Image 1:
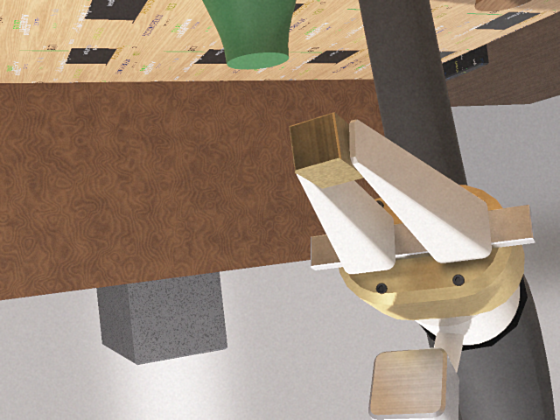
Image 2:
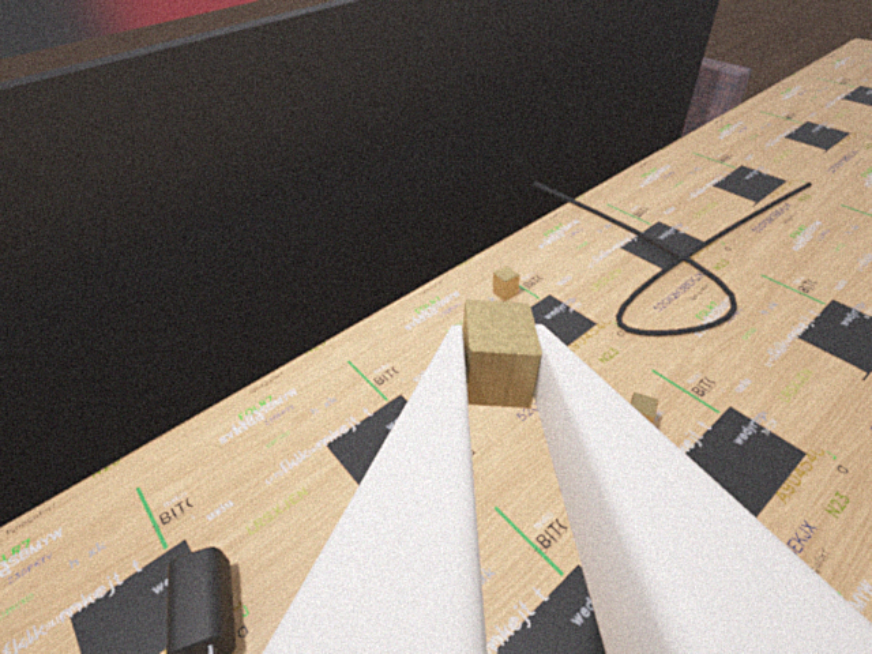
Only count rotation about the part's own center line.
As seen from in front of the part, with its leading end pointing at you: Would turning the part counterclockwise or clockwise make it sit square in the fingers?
Clockwise

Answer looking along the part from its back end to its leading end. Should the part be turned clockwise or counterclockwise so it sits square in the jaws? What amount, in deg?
5° counterclockwise

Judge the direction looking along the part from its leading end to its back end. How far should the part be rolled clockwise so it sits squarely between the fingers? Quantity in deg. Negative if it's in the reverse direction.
5

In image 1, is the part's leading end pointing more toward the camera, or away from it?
Toward

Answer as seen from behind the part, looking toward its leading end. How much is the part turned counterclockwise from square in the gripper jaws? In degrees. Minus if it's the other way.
-5
